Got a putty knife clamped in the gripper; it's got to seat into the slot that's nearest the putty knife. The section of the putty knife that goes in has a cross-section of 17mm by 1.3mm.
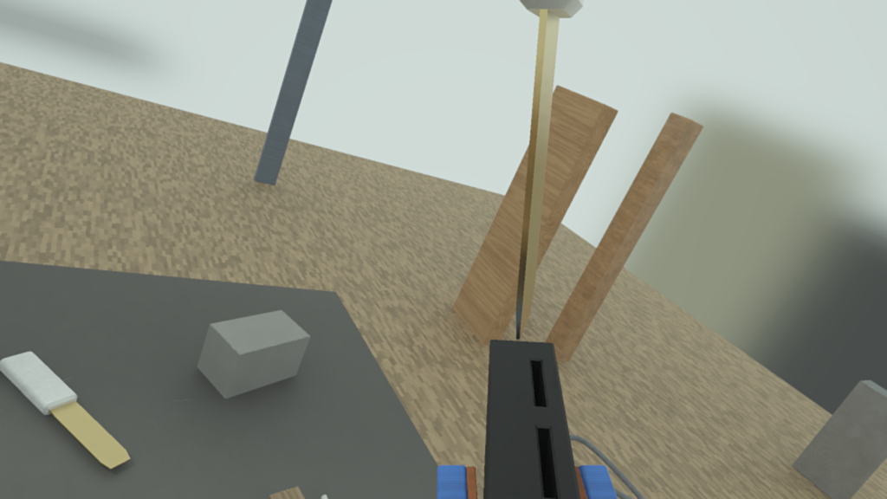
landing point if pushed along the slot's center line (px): (520, 371)
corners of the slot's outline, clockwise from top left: (531, 358), (541, 359), (546, 405), (535, 405)
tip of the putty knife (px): (523, 326)

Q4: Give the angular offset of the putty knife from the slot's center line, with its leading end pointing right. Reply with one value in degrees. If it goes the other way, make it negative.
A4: -0.9

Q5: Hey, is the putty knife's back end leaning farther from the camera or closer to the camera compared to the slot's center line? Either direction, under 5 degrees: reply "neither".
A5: neither

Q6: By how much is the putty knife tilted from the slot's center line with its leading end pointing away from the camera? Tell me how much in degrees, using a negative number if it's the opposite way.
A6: -2.9

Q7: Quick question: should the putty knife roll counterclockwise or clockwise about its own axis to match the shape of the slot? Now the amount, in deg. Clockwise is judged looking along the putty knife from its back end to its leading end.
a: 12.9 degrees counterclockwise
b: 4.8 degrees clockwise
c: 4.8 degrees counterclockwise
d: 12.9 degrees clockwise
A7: a

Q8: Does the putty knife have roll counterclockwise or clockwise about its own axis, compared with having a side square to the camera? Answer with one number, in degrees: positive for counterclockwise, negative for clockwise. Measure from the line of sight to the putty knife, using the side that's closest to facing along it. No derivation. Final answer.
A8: -8.3
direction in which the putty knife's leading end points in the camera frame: [-0.03, 0.95, 0.32]
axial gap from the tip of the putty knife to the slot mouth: 12.2 mm

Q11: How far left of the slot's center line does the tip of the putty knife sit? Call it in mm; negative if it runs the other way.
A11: 4.4
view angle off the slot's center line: 55.3 degrees

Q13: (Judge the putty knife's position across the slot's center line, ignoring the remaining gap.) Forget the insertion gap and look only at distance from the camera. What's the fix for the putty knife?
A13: Move it toward the camera.

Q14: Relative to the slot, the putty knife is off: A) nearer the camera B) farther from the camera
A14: B
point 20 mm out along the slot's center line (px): (544, 303)
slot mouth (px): (538, 380)
